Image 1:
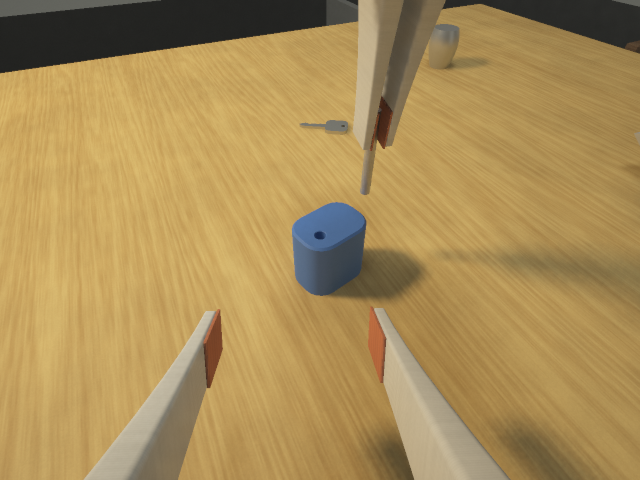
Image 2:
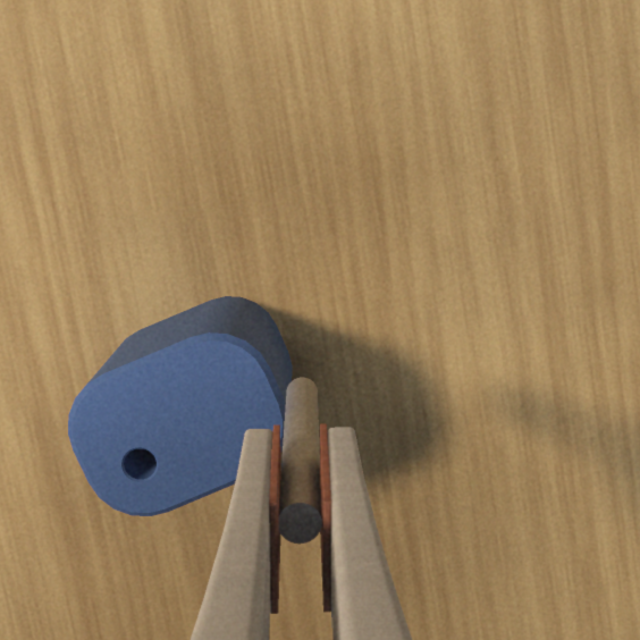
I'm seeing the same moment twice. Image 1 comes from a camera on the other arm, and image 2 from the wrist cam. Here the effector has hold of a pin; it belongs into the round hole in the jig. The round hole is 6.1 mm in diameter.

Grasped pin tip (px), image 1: (364,191)
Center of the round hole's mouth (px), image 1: (320,235)
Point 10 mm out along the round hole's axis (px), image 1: (320,220)
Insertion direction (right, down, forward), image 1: [0.00, 0.72, 0.69]
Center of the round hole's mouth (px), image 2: (139,464)
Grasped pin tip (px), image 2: (302,392)
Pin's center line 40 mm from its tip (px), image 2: (300,491)
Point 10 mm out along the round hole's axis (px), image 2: (129,485)
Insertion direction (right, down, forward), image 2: [-0.05, -0.13, 0.99]
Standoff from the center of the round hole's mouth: 9.6 mm
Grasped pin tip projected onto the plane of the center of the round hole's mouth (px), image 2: (302,377)
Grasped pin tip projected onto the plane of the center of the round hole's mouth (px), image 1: (363,205)
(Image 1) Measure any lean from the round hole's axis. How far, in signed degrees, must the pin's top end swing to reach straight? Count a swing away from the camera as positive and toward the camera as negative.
+2.4°
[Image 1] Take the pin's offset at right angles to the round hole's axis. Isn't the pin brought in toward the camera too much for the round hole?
No
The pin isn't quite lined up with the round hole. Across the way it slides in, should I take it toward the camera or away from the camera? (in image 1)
toward
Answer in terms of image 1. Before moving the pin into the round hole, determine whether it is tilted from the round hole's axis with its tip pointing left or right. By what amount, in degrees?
Left, 0.9°
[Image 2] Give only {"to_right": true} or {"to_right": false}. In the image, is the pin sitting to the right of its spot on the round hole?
{"to_right": true}
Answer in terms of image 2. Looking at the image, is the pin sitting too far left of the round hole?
No
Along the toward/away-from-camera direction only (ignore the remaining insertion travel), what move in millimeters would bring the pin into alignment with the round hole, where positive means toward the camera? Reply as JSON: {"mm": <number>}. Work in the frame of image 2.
{"mm": -24.7}
